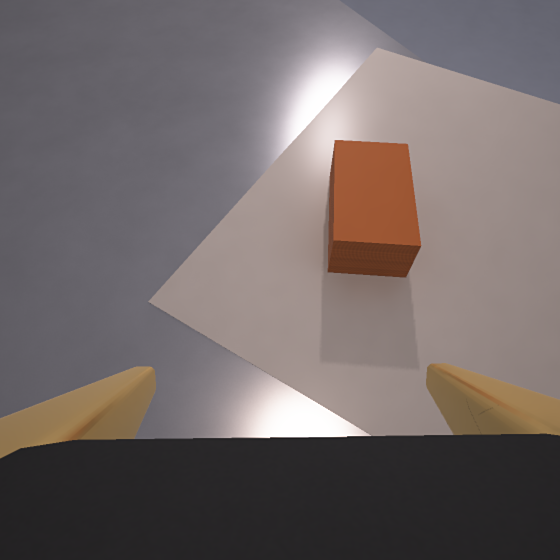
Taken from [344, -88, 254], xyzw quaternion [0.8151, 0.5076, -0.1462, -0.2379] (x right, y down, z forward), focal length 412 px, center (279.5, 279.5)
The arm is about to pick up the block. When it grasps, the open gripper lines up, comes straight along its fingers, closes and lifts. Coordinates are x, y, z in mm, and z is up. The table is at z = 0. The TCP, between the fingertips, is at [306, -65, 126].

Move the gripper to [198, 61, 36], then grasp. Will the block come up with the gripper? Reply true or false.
true
